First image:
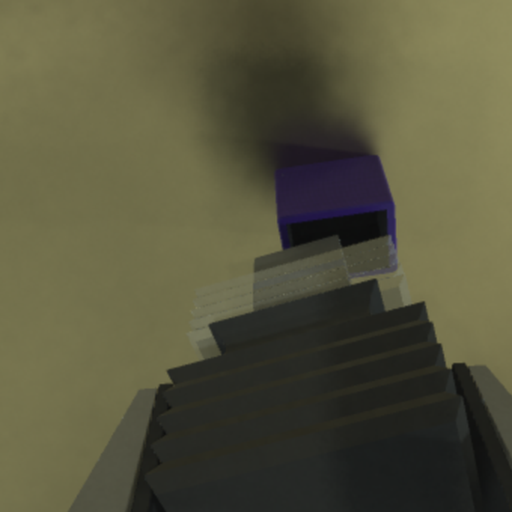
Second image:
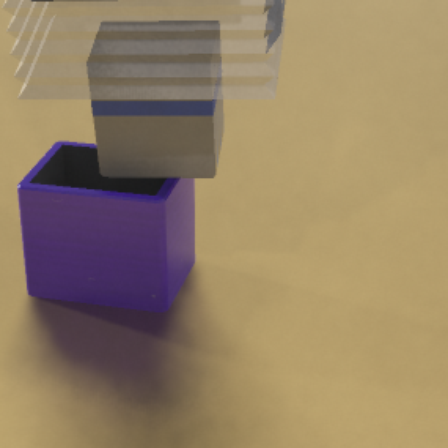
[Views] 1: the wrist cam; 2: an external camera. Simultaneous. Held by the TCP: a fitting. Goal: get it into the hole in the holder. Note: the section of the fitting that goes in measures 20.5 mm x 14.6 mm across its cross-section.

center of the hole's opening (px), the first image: (339, 246)
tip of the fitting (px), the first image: (304, 270)
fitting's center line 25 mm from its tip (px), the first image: (310, 329)
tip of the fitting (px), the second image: (163, 155)
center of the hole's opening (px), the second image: (107, 169)
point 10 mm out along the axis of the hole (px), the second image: (104, 115)
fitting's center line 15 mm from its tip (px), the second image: (157, 80)
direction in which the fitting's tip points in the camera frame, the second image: [0.08, 0.71, 0.70]
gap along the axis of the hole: 2 mm
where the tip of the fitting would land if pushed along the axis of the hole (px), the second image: (163, 163)
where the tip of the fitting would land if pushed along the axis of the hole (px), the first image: (303, 266)
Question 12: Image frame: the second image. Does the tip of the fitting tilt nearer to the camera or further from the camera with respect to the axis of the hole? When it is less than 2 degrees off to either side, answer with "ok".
further
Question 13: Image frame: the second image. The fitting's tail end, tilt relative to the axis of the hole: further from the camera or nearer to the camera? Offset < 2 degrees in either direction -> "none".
nearer
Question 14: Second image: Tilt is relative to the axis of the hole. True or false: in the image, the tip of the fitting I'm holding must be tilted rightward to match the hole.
False
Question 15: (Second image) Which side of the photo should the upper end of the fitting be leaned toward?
The right.
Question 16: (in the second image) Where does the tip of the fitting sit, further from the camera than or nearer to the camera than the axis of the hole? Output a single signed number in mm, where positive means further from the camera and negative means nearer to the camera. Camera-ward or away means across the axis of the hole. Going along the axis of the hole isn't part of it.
1
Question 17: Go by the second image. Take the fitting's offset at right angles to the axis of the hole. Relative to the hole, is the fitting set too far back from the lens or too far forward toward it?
Too far back from the lens, 1 mm.
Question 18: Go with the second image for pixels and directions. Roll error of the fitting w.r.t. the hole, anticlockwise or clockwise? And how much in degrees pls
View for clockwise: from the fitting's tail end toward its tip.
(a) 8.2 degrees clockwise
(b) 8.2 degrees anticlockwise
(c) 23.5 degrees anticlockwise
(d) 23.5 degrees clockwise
b
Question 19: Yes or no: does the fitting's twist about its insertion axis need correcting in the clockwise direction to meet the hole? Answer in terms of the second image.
Yes
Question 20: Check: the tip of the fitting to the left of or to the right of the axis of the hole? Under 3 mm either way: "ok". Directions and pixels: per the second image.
right
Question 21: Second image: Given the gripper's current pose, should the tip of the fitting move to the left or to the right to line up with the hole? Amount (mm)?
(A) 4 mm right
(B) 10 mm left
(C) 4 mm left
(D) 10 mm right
B
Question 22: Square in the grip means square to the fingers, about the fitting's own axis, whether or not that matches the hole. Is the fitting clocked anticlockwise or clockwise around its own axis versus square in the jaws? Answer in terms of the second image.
anticlockwise
